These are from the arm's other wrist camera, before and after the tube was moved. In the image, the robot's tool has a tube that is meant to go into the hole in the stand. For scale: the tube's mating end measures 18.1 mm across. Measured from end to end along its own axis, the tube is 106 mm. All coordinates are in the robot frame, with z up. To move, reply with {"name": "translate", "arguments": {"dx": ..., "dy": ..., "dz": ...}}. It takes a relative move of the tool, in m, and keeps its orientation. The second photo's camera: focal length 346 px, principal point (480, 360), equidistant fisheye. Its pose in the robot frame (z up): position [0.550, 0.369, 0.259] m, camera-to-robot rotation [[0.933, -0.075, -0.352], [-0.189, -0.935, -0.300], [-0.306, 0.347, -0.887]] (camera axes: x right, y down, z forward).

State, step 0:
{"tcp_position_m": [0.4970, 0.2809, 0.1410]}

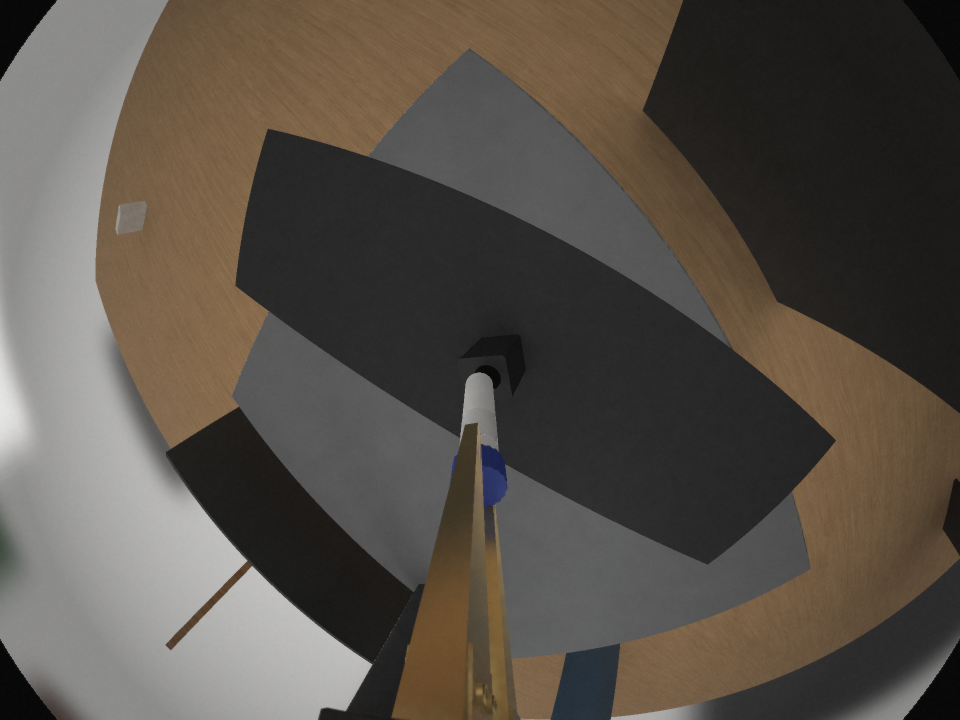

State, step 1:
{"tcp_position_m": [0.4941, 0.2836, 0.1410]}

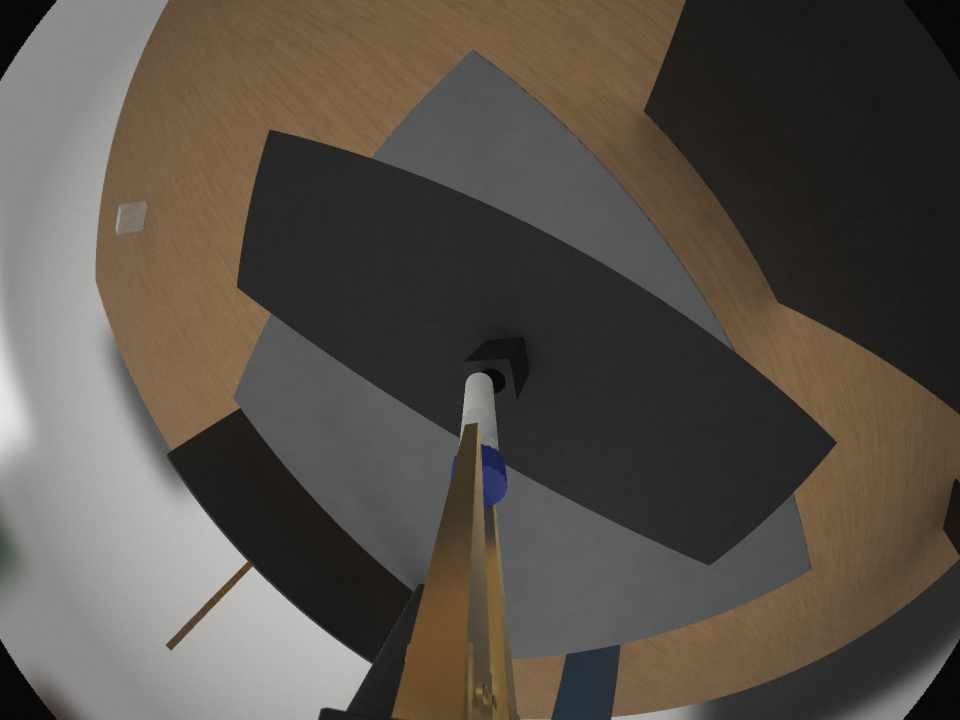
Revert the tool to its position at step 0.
{"name": "translate", "arguments": {"dx": 0.0029, "dy": -0.0027, "dz": 0.0000}}
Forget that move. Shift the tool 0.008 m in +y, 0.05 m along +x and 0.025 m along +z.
{"name": "translate", "arguments": {"dx": 0.0500, "dy": 0.0080, "dz": 0.0250}}
